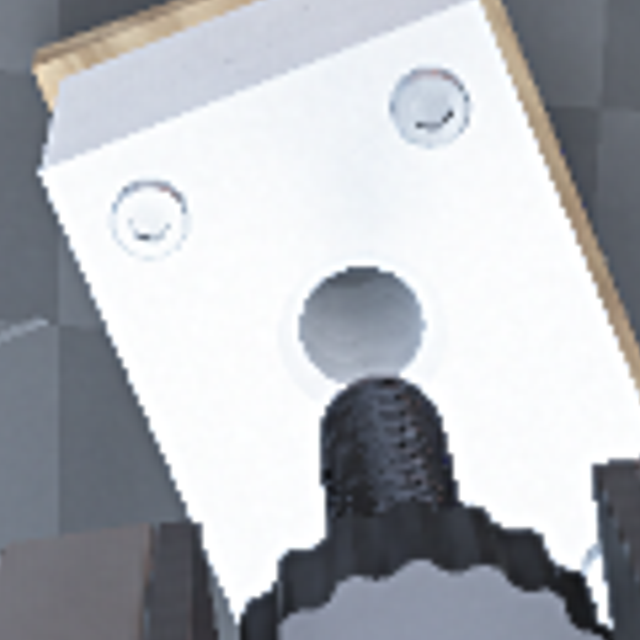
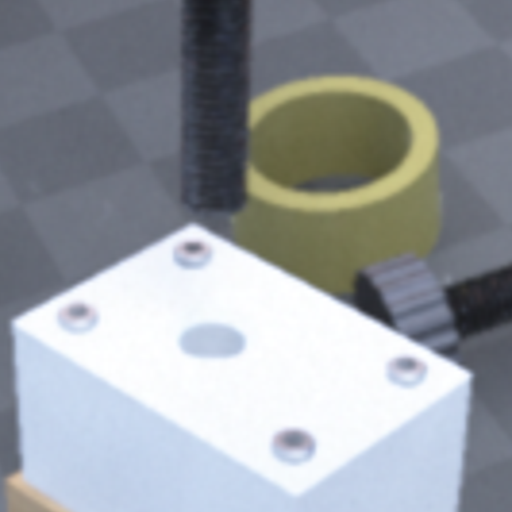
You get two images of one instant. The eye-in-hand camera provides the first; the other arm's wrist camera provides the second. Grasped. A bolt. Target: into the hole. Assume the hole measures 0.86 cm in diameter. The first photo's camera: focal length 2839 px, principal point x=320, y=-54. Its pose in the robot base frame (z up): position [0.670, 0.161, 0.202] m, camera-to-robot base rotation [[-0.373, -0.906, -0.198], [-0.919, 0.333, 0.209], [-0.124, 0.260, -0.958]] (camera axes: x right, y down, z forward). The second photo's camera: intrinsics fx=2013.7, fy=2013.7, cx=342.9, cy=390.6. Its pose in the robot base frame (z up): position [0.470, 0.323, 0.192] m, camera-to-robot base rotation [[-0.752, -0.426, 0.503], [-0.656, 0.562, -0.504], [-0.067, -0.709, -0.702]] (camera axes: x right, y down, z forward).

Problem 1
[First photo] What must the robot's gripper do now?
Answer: It's lined up and straight, so guide it straight in.
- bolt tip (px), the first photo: x=381, y=434
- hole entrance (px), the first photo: x=363, y=333
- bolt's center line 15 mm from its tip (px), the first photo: x=397, y=535
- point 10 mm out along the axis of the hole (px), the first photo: x=371, y=386
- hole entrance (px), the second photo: x=212, y=332
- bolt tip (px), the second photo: x=214, y=201
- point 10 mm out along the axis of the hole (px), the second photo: x=213, y=263
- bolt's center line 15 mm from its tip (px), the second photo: x=215, y=86
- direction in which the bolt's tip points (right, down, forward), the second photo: [-0.05, 0.79, 0.61]
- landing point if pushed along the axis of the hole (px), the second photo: x=213, y=331
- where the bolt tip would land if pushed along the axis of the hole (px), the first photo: x=365, y=332
